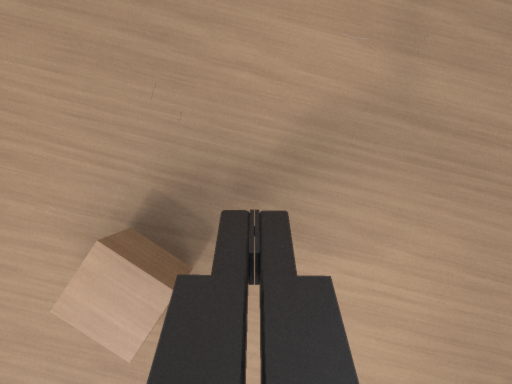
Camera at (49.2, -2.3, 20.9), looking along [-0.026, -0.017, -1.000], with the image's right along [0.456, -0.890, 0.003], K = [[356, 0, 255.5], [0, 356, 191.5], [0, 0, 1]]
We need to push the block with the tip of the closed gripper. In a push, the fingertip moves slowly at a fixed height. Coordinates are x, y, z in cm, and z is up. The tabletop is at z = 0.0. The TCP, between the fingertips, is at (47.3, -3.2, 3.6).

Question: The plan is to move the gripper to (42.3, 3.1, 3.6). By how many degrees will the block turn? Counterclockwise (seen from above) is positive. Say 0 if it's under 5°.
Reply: 33

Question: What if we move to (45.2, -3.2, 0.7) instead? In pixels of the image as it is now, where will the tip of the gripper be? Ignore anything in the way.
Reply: (237, 251)
